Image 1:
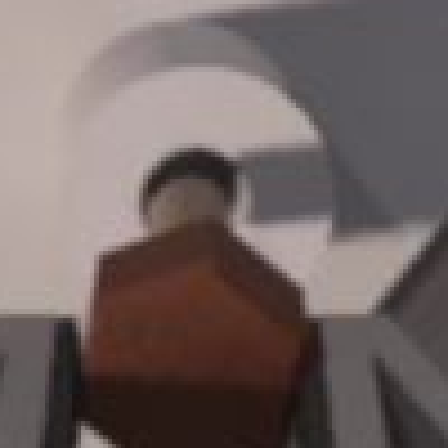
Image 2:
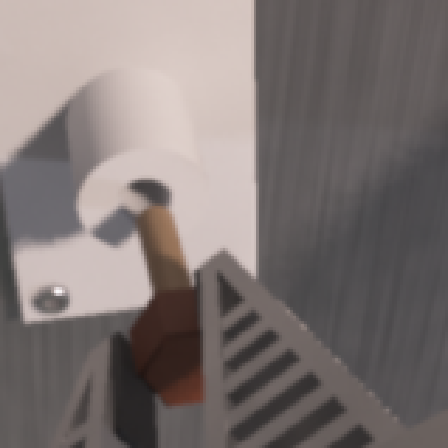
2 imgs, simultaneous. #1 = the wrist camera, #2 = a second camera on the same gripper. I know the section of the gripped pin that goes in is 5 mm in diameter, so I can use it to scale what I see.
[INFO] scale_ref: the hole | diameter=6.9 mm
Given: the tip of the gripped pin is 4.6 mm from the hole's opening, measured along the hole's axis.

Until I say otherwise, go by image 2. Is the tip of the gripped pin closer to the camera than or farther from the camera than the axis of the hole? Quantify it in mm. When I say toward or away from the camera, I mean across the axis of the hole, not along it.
Closer, 0.2 mm
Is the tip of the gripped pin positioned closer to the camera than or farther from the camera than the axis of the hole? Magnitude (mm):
Closer, 0.2 mm
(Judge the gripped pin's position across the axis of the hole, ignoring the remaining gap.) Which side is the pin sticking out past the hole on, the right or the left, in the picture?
right
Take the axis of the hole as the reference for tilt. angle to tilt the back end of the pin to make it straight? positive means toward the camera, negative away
-4°
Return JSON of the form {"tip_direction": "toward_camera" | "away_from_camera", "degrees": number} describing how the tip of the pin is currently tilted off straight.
{"tip_direction": "away_from_camera", "degrees": 4}
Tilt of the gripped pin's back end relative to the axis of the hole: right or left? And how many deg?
Right, 2 degrees
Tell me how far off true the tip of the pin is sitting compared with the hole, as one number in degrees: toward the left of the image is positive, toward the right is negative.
2°
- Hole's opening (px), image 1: (198, 202)
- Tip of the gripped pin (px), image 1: (190, 216)
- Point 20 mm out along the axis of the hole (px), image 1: (226, 288)
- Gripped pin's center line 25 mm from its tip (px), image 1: (190, 357)
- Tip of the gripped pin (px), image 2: (154, 221)
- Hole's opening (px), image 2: (143, 201)
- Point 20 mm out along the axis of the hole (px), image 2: (164, 308)
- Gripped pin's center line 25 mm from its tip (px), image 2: (189, 351)
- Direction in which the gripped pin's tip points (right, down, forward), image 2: [-0.12, -0.54, 0.83]
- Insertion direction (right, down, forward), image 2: [-0.10, -0.61, 0.79]
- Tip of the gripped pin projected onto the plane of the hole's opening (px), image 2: (149, 198)
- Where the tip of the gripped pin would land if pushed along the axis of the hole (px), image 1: (185, 198)
